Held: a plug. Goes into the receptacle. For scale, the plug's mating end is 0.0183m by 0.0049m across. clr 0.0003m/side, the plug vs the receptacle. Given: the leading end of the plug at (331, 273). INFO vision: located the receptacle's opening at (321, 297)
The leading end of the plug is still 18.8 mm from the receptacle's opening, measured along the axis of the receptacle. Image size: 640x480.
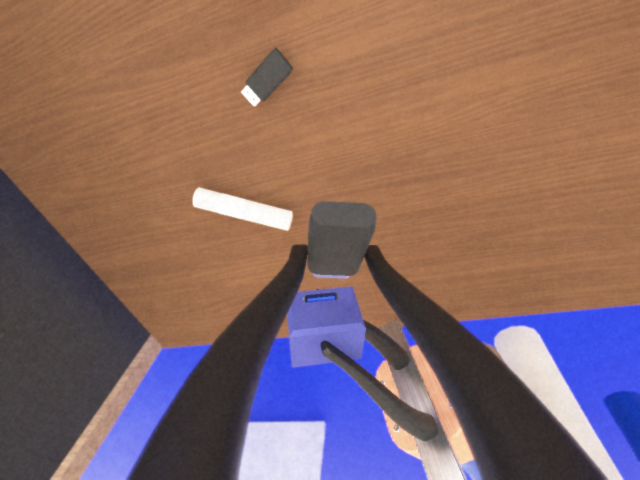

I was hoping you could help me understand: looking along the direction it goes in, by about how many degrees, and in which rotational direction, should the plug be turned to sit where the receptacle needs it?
8.6° counterclockwise

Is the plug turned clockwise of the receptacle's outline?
Yes.

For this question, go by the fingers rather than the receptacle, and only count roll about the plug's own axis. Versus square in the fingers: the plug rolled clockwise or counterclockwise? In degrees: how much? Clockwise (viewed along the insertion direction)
0.6° clockwise

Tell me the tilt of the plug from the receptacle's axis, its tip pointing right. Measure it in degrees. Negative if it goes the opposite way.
-3.6

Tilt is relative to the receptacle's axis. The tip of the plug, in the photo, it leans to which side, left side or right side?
left

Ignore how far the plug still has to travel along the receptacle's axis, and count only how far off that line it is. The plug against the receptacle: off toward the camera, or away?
toward the camera

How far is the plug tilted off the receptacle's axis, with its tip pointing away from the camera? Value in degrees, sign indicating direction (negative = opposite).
23.8

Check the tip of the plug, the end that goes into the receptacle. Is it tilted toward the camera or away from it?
Away from it
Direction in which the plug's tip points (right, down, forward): [-0.05, 0.49, 0.87]
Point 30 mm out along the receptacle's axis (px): (321, 253)
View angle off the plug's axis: 23.7°
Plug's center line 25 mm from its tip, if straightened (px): (332, 232)
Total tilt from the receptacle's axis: 24.0°
